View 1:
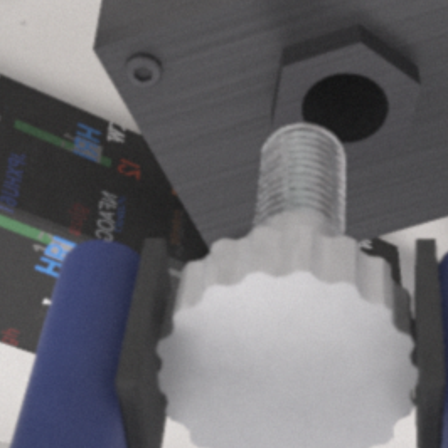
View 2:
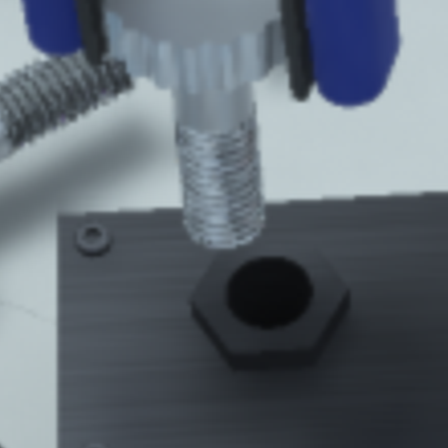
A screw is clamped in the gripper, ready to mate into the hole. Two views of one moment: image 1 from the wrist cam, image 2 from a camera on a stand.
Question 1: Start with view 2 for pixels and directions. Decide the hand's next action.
Tilt the screw's tail end 9° nearer to the camera, pivoting on its leading end. Shift the screw 5.2 mm to the right and 3.9 mm nearer to the camera. Then push it straight in.

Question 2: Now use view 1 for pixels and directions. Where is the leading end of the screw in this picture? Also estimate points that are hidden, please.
(303, 159)

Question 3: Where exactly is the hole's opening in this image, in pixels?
(345, 109)

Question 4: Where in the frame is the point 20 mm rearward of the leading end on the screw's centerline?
(297, 237)

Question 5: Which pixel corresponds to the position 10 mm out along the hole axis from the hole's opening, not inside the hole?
(348, 150)

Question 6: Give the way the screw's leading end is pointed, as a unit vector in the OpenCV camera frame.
[0.00, -0.57, 0.82]

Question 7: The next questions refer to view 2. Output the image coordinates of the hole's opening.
(269, 292)

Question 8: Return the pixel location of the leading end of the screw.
(225, 221)

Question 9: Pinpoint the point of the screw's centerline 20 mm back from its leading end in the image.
(215, 122)

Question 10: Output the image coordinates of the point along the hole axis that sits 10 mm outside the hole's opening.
(265, 253)

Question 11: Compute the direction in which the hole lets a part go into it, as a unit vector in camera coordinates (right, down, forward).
[0.07, 0.65, 0.75]

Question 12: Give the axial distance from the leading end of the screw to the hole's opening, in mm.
13.5

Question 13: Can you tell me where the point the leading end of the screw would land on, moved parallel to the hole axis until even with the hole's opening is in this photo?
(231, 274)

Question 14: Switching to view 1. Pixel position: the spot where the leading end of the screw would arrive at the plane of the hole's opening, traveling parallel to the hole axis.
(301, 101)

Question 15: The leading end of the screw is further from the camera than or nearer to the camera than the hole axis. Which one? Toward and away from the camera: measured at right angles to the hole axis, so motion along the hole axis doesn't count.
Nearer
